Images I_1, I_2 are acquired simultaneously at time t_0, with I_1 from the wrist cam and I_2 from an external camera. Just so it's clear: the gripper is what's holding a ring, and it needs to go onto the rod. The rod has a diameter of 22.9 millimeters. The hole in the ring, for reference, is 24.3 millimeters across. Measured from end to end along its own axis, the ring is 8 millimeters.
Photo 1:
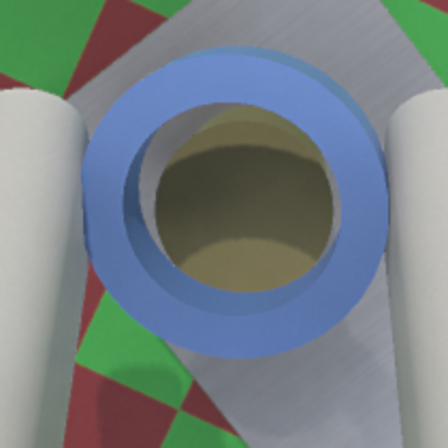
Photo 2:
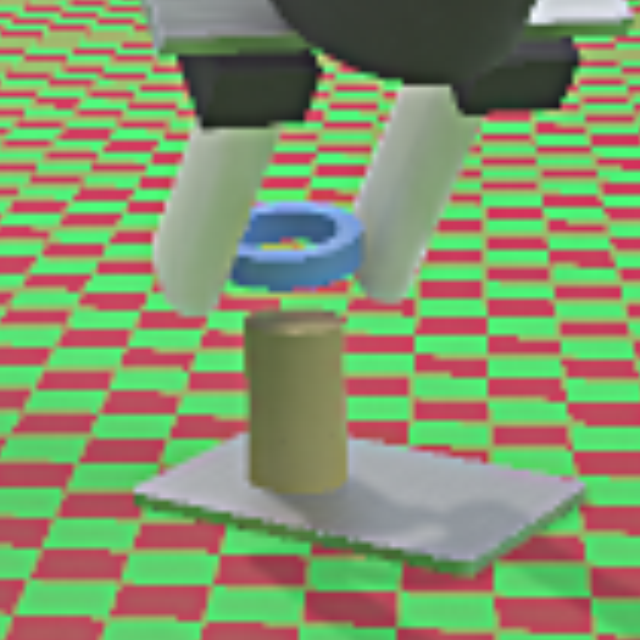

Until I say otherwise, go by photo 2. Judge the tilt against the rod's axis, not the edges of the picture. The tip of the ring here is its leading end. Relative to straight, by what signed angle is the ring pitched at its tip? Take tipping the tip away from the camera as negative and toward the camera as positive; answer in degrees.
-8°
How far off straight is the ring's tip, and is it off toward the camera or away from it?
8°, away from the camera
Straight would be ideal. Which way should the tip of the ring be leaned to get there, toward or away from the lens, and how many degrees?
Toward the lens, 8°
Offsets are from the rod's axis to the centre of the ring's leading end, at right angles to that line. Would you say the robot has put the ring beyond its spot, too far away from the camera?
Yes
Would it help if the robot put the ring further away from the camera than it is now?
No
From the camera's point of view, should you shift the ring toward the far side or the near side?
The near side
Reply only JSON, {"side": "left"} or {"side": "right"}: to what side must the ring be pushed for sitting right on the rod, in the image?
{"side": "right"}
